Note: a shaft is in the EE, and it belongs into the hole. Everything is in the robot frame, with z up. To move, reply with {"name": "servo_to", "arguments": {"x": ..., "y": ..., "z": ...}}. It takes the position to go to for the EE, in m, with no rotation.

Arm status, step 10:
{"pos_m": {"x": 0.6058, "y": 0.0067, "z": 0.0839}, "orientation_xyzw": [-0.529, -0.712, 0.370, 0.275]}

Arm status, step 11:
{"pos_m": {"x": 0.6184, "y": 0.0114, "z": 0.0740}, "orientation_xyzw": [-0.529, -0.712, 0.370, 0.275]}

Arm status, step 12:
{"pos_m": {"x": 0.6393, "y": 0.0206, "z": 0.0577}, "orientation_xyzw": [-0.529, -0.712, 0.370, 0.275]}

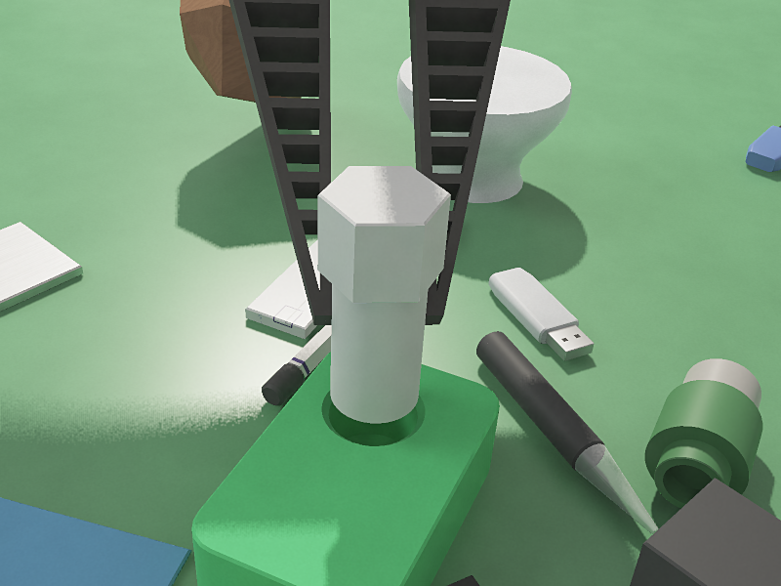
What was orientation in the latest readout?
[-0.529, -0.712, 0.370, 0.275]

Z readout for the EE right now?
0.0577

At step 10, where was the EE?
{"x": 0.6058, "y": 0.0067, "z": 0.0839}

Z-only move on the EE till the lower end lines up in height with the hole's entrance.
{"name": "servo_to", "arguments": {"x": 0.6393, "y": 0.0206, "z": 0.0513}}
